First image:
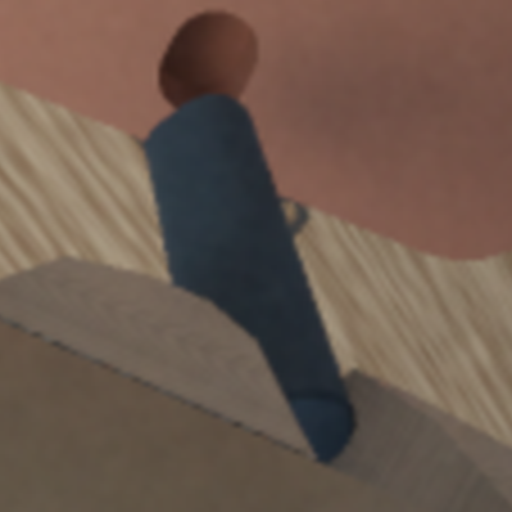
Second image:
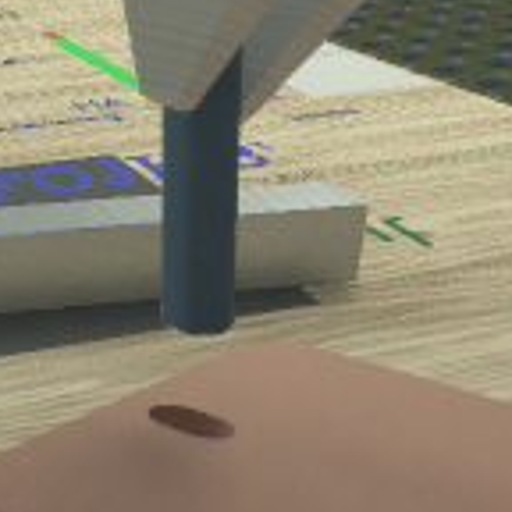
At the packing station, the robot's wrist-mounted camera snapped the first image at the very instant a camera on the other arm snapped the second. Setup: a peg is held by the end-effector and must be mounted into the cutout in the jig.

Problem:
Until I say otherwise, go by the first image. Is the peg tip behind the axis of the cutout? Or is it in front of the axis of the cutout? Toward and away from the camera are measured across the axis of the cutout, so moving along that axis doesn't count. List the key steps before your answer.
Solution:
The first image: tip at (198, 135), cutout at (208, 64)
The second image: tip at (196, 323), cutout at (191, 421)
Let g be the gap along the axis, d the offset away from the first image's camera, and s the offset to the right in the first image
s ≈ -2.1 mm
In the first image it looks 7.2 mm out along the axis: 0.37 g + 0.93 d + 0.02 s = 7.2
In the second image it looks 14.7 mm out along the axis: 0.94 g - 0.06 d - 0.35 s = 14.7
Solving: g = 15.0 mm, d = 1.8 mm
So: behind

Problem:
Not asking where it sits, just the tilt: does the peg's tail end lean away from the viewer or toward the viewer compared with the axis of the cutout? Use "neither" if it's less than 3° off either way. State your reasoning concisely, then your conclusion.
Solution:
Tip at (198, 135)
20 mm back along its center line: (231, 258)
If it were straight, that would be at (207, 230)
The difference has a component of 33.1 px away from the viewer
At about 9.77 px/mm, that's 33.1 / 9.77 = 3.4 mm
Its tail end leans asin(3.4 / 20) = 10° that way, so its tip points toward the viewer
So: away

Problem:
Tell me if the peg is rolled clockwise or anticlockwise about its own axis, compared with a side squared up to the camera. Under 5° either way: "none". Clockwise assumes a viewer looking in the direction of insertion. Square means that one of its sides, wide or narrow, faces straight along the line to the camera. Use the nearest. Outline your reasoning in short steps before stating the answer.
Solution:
Across its tip, its midline runs from (156, 163) to (240, 106)
Square to the camera, that would run from (148, 149) to (247, 121)
So it's rolled about 22° anticlockwise
So: anticlockwise

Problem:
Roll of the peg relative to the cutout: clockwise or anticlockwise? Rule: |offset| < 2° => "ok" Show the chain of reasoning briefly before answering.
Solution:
Across its tip, its midline runs from (156, 163) to (240, 106)
Matched to the cutout, that would run from (175, 174) to (221, 94)
So it's rolled about 29° clockwise
So: clockwise

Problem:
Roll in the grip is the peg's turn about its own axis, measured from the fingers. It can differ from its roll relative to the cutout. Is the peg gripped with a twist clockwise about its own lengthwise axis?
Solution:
yes
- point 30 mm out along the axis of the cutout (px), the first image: (225, 183)
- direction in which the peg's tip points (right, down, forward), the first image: [-0.19, -0.43, 0.88]
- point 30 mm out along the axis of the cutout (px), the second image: (229, 231)
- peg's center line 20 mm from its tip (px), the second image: (199, 194)
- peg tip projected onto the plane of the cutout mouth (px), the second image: (178, 414)
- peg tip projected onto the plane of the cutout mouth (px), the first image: (192, 80)
